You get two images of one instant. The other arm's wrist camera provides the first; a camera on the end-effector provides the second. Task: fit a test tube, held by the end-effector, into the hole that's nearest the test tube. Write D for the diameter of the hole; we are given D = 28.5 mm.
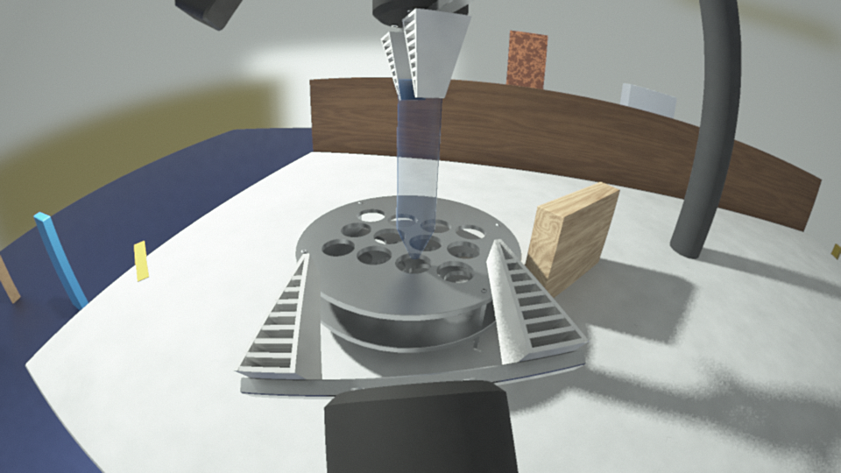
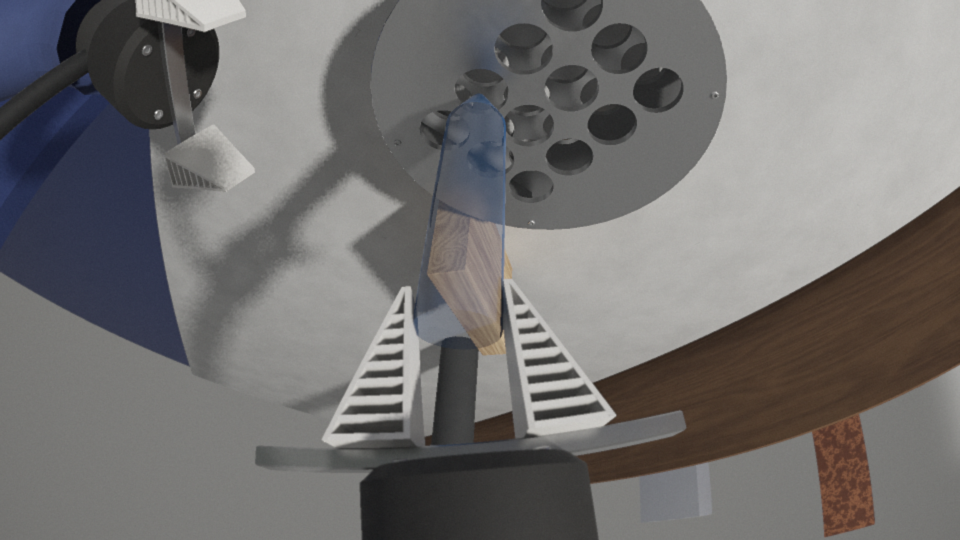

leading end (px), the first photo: (414, 256)
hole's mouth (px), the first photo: (413, 263)
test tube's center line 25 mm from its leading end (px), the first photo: (415, 227)
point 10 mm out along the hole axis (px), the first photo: (413, 252)
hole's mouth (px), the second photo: (481, 92)
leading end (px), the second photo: (478, 99)
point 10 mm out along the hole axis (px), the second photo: (480, 102)
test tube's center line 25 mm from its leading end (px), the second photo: (475, 127)
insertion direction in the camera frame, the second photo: [0.06, -0.82, 0.57]
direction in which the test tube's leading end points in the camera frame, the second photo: [0.05, -0.82, 0.57]
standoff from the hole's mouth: 6 mm
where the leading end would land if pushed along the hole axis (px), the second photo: (479, 93)
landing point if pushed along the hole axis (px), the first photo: (414, 263)
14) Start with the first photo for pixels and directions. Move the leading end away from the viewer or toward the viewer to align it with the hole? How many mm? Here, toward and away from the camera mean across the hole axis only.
away, 1 mm
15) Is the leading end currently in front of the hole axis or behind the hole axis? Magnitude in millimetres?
in front, 1 mm
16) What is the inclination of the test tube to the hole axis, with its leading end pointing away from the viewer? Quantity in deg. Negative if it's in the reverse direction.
-0.6
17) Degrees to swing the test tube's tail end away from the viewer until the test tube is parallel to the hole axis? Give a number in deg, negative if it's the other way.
-0.6
